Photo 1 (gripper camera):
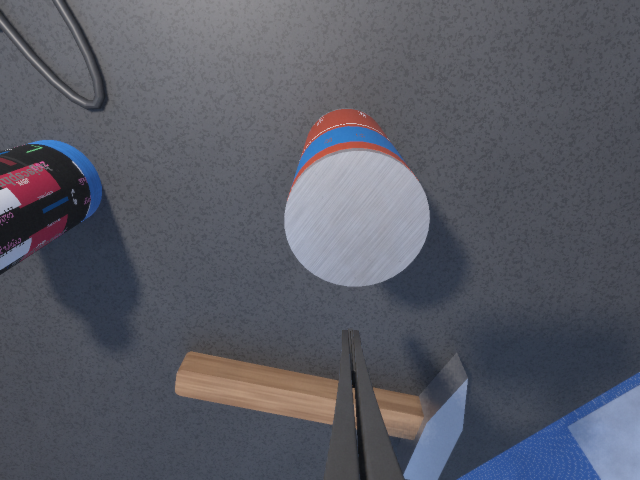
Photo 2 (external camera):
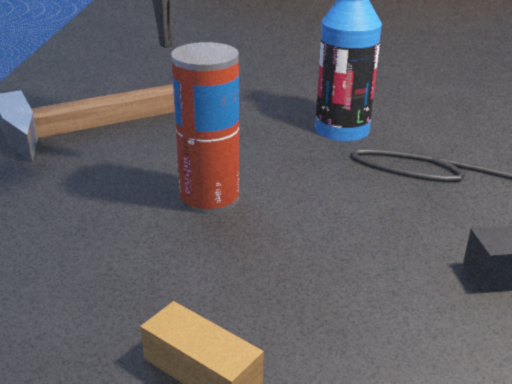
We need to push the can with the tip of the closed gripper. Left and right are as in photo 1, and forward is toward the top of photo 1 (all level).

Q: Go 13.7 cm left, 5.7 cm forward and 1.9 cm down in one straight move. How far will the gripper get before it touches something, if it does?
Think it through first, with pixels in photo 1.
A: Path of the gripper's tip: [349, 336] to [37, 196]
Height above the table: 12.5 cm to 10.6 cm
Nothing is in the way.
Answer: All the way
